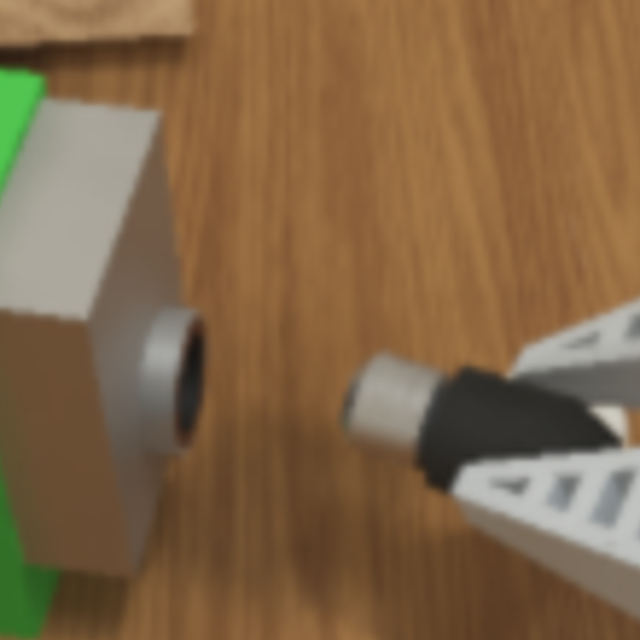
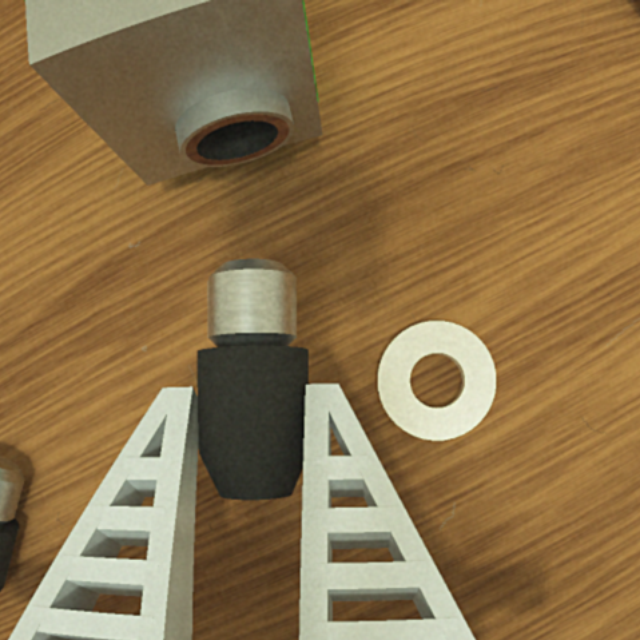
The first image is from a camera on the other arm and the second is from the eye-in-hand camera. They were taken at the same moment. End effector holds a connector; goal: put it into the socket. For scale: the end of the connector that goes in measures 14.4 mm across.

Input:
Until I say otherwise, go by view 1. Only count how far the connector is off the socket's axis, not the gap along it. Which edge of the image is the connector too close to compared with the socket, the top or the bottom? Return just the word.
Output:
top
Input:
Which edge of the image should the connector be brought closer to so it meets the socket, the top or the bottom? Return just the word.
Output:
bottom
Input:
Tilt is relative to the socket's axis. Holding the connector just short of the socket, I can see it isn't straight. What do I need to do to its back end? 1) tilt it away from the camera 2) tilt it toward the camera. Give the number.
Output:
1
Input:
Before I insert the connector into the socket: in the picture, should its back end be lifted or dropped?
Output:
Lifted
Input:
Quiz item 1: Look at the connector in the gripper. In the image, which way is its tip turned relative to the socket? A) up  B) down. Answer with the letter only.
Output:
A
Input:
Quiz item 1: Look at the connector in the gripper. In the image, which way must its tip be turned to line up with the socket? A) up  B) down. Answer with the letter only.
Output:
B
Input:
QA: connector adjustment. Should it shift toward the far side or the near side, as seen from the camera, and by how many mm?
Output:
Far side, 4.4 mm
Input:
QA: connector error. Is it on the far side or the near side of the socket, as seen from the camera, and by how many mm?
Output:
Near side, 4.4 mm
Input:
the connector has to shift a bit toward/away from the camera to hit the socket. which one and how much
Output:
away, 4.4 mm
